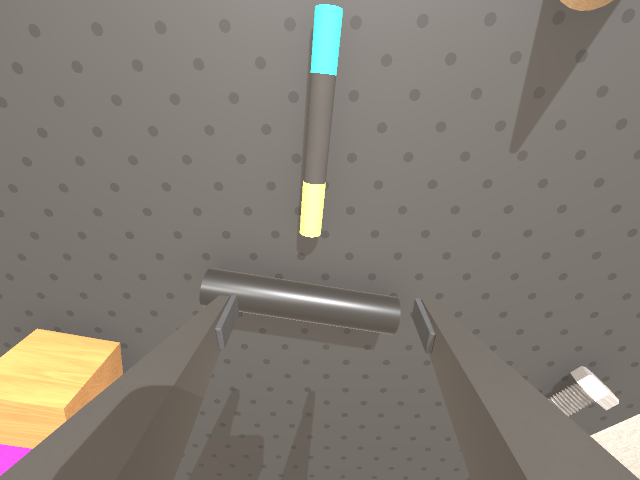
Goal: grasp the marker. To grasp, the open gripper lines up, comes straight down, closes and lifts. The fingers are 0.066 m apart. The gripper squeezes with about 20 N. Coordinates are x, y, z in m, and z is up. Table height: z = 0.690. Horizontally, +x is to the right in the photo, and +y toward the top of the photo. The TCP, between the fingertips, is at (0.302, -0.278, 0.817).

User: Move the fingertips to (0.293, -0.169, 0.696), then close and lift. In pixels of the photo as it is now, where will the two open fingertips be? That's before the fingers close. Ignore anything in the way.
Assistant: (256, 27) and (369, 27)

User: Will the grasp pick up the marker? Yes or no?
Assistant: Yes
